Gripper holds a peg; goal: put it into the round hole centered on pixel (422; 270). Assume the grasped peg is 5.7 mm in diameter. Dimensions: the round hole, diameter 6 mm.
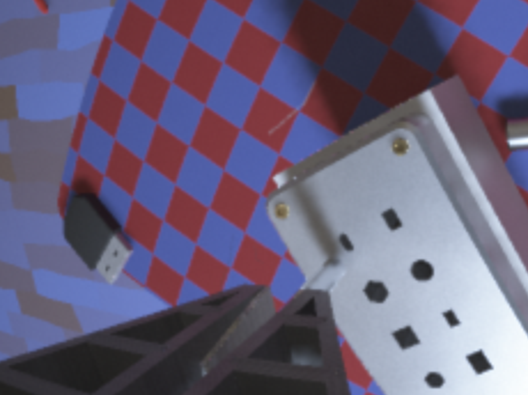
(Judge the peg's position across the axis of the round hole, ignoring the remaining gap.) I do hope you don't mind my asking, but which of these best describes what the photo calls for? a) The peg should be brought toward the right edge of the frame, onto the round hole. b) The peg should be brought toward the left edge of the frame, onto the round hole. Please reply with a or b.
a
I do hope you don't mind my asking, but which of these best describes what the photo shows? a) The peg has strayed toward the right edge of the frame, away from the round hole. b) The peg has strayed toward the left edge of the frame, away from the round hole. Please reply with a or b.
b
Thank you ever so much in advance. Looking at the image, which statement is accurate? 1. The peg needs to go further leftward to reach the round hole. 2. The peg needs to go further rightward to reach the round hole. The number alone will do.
2
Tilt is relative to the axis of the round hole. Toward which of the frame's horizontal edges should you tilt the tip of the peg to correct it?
Toward the top edge
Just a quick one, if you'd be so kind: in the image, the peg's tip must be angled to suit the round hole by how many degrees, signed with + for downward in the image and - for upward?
-4°
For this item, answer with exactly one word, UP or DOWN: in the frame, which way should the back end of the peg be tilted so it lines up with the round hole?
DOWN
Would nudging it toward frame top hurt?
Yes
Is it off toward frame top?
Yes
